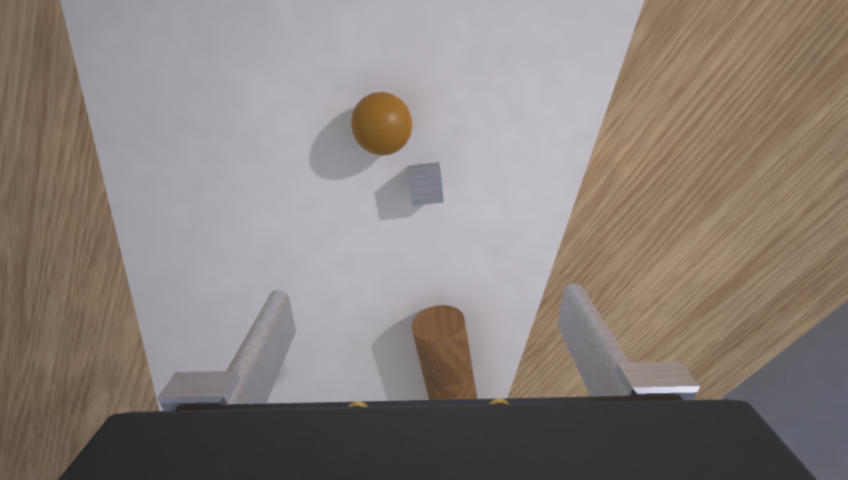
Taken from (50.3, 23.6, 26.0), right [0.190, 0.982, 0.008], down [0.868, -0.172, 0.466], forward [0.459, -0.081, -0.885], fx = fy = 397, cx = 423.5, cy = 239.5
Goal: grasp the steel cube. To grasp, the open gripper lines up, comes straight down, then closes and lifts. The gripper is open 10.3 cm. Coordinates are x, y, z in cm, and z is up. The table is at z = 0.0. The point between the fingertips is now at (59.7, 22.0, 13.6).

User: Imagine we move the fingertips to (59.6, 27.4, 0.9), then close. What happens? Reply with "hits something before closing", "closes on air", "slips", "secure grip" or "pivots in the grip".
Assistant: hits something before closing

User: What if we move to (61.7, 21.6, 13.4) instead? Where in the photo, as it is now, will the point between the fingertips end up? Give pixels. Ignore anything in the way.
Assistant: (426, 345)

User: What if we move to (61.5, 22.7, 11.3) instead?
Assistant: (449, 304)
